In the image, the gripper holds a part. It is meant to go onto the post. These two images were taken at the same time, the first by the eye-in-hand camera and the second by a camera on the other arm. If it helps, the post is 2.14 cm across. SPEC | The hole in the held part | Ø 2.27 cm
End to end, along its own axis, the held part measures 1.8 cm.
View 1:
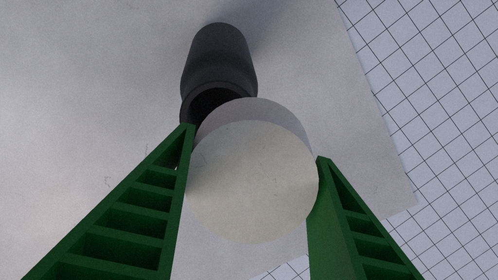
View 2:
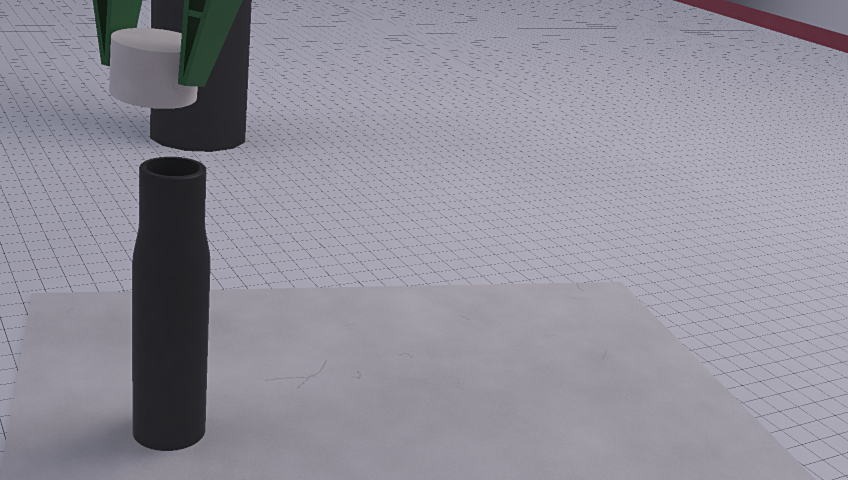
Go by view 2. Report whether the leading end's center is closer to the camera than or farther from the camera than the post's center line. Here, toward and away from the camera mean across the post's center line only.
Farther
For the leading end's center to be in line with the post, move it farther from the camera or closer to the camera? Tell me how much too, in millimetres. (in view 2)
Closer, 4.4 mm
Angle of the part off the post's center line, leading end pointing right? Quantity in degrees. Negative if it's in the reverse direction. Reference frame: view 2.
-3
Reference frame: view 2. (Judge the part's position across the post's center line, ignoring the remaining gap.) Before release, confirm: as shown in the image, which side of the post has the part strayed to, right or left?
Left
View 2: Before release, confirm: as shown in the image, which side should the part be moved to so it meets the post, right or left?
Right
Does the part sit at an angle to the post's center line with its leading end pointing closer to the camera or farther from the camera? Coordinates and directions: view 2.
Farther
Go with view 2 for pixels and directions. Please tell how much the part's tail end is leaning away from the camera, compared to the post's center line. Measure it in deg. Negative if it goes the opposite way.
-2
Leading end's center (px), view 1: (251, 153)
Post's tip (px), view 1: (218, 118)
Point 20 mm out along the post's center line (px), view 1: (218, 144)
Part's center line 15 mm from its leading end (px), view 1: (251, 178)
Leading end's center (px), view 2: (153, 95)
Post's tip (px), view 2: (173, 166)
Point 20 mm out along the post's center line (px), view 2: (173, 107)
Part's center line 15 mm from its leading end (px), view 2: (155, 49)
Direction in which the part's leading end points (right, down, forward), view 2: [-0.16, 0.90, 0.40]
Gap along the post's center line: 22.6 mm
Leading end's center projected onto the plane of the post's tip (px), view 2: (152, 161)
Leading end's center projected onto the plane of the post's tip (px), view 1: (246, 123)
